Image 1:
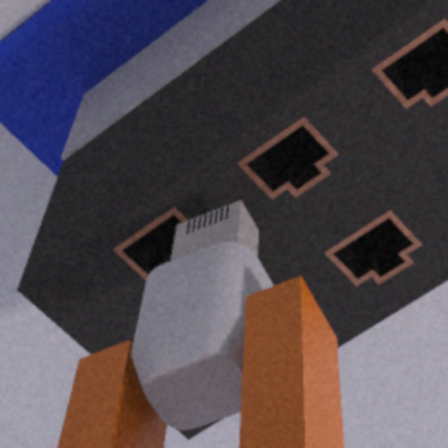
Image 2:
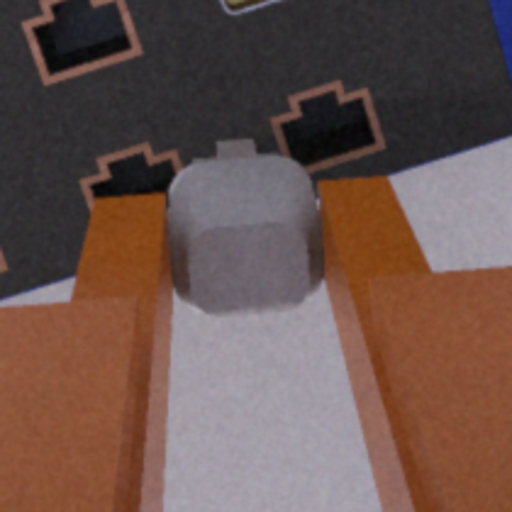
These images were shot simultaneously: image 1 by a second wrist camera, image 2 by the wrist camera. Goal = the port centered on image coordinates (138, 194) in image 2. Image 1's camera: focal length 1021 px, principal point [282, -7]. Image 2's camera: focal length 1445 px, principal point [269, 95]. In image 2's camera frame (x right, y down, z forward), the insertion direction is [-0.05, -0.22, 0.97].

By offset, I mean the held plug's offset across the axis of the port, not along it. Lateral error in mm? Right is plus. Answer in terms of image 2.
13.7 mm
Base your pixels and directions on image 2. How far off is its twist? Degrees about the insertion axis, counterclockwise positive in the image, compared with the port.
-14
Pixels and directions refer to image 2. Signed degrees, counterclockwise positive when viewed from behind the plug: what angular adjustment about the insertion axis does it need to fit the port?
+14
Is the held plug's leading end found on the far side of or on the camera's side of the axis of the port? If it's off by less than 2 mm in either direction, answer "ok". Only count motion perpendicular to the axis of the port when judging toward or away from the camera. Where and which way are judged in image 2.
camera's side
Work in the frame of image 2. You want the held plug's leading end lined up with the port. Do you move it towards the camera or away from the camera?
away
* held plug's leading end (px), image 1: [218, 226]
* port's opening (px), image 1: [287, 158]
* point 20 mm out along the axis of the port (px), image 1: [288, 233]
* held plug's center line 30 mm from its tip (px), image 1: [202, 360]
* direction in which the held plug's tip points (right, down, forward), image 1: [0.01, -0.40, 0.92]
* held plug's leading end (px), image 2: [237, 178]
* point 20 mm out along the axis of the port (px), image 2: [132, 239]
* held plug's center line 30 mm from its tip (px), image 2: [246, 252]
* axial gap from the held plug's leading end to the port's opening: 6.6 mm
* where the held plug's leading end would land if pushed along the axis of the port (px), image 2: [236, 165]
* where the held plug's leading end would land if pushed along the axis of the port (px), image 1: [220, 202]
